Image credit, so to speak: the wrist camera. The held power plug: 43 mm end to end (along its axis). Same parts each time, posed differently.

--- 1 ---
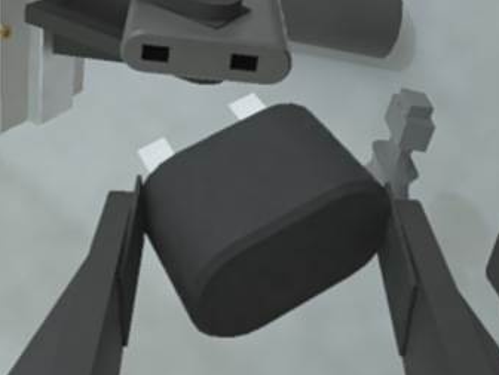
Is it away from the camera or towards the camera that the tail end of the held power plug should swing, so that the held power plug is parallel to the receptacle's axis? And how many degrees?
towards, 3 deg

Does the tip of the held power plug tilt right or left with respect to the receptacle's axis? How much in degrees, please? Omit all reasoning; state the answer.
left, 25 deg

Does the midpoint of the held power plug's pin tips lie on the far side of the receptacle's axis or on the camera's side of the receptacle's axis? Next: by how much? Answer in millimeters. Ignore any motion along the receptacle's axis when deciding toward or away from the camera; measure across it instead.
far side, 3.1 mm

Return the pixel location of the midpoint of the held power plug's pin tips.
(197, 126)

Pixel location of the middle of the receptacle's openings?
(199, 58)

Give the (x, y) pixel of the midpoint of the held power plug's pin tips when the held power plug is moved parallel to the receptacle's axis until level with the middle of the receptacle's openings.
(199, 68)

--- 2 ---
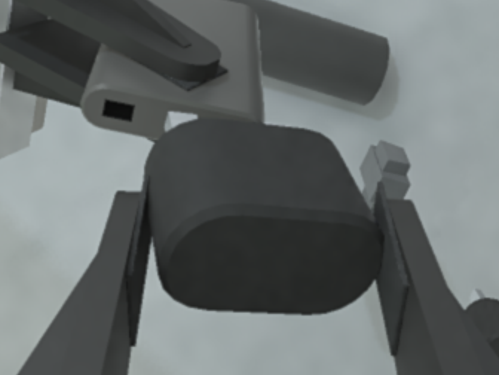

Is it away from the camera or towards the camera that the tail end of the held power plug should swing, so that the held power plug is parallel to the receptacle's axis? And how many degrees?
towards, 2 deg

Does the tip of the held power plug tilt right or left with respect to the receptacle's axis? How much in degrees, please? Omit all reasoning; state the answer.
left, 12 deg

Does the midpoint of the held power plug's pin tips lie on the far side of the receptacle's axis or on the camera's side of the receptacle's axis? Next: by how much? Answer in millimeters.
camera's side, 2.1 mm

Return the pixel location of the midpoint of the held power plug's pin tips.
(228, 124)

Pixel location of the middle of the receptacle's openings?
(166, 120)

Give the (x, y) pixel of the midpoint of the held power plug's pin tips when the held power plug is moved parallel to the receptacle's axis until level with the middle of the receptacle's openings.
(228, 117)

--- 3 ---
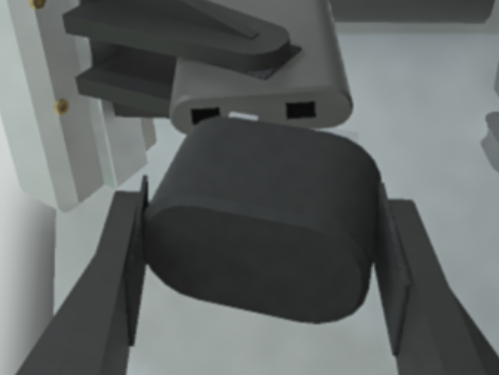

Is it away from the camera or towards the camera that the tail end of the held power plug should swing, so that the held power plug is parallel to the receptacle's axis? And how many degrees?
away, 2 deg

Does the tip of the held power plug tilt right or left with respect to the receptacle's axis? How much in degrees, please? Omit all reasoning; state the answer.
right, 13 deg

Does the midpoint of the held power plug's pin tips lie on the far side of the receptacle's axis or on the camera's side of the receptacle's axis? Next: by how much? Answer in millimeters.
camera's side, 0.8 mm

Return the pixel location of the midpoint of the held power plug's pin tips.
(293, 128)

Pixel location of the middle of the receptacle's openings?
(253, 113)

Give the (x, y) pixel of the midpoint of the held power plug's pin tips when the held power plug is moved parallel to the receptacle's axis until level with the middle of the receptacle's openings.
(290, 108)

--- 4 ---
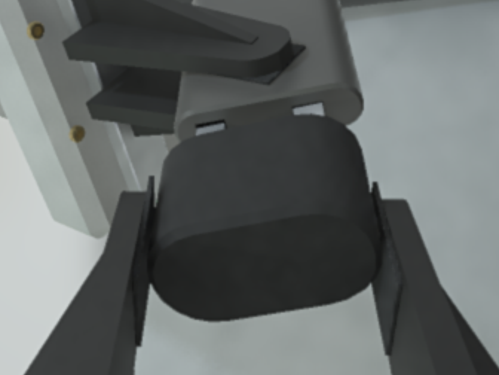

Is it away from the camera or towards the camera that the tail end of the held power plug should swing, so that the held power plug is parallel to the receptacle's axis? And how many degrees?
towards, 1 deg

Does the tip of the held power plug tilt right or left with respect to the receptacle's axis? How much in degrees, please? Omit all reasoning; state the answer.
0 deg

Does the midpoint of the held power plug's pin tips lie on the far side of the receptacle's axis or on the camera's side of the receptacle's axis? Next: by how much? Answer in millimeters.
0.0 mm

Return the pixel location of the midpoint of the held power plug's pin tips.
(260, 121)

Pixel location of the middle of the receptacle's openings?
(260, 121)

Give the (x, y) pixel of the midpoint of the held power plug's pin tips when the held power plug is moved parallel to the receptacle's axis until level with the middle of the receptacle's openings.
(260, 121)
